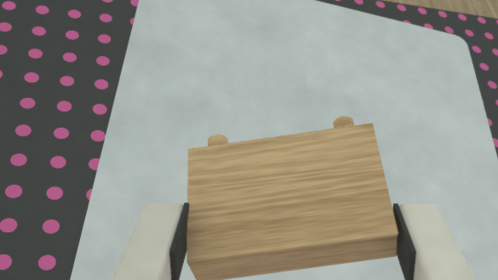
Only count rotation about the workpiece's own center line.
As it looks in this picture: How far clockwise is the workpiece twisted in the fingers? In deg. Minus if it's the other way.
-7
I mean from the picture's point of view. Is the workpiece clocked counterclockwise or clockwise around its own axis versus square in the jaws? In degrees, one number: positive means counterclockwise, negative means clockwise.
7
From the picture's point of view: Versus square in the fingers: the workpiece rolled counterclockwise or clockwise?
counterclockwise
